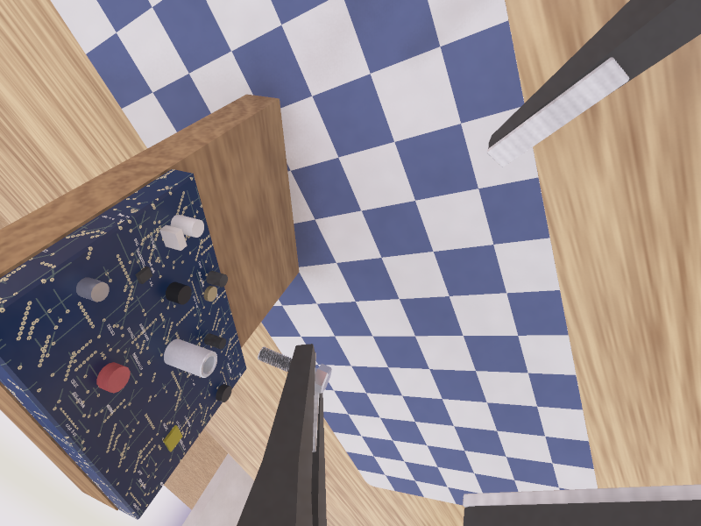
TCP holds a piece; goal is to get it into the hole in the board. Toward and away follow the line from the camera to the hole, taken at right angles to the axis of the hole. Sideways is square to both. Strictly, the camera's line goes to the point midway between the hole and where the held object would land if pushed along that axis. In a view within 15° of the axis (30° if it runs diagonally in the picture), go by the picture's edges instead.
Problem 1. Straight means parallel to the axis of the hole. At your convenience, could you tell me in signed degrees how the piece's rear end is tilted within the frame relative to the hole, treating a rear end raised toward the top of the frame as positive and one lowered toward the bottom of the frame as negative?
-3°
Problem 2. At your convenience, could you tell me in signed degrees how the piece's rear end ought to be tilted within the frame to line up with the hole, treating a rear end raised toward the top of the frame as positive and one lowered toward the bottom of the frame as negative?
+3°
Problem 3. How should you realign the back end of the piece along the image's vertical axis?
Tilt it up
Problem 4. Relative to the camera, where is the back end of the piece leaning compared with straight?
Away from the camera
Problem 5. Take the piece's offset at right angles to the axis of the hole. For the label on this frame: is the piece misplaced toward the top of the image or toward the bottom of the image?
Top
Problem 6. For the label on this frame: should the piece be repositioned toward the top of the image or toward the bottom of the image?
Bottom
